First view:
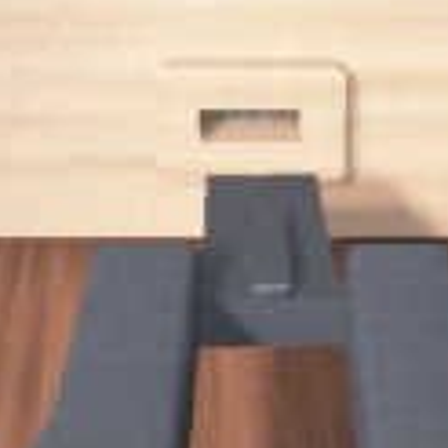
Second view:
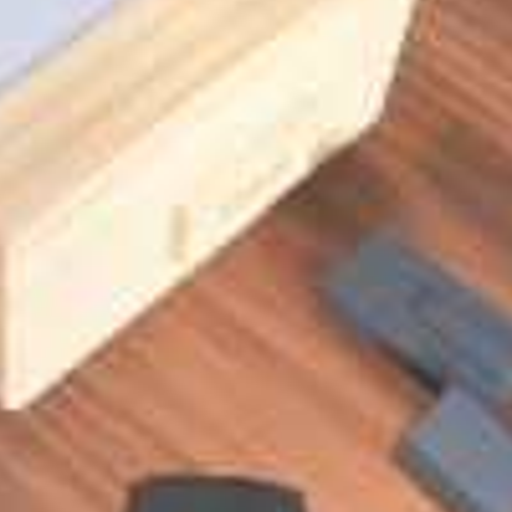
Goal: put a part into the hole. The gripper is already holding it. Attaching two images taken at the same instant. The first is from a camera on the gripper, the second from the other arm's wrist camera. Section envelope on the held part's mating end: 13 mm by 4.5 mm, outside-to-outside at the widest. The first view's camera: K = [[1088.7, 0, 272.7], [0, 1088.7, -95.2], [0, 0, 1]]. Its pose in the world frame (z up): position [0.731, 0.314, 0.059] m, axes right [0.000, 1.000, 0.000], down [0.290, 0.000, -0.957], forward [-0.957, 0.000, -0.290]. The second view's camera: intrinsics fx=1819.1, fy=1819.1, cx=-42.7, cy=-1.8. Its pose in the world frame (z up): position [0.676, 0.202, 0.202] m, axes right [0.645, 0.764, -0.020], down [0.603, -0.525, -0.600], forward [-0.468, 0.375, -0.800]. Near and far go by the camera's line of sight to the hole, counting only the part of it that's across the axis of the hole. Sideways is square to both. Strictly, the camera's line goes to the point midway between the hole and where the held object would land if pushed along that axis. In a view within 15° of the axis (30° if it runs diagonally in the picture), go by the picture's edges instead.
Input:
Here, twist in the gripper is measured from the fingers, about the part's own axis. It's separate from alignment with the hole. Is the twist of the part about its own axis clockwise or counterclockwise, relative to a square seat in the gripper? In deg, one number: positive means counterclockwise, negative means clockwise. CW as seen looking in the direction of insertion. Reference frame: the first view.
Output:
0
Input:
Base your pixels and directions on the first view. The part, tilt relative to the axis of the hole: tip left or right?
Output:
left
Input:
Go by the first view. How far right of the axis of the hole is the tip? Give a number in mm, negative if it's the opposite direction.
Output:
1.6
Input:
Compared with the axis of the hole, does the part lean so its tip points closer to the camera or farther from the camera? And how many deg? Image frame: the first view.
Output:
farther, 5°
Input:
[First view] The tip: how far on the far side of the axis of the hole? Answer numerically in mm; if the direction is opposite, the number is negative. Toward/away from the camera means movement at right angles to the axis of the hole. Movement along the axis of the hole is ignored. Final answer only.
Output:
0.0
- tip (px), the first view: [261, 190]
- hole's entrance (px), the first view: [250, 126]
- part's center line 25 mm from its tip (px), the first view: [270, 313]
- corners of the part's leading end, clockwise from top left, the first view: [205, 174], [316, 171], [316, 206], [206, 209]
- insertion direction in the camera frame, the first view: [0.00, -0.29, 0.96]
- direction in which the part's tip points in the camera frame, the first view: [-0.04, -0.21, 0.98]
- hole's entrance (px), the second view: [252, 190]
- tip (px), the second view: [346, 261]
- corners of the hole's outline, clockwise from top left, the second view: [218, 209], [289, 152], [284, 171], [215, 227]
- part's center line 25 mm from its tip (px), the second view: [504, 382]
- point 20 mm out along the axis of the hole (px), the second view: [363, 290]
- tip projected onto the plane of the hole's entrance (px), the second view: [260, 183]
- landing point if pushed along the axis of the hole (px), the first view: [262, 126]
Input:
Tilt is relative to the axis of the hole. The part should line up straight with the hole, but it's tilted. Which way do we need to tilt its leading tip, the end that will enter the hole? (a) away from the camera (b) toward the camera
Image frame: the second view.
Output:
b
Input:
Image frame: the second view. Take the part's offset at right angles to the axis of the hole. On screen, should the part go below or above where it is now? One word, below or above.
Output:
below
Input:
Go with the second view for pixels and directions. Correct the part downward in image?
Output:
Yes
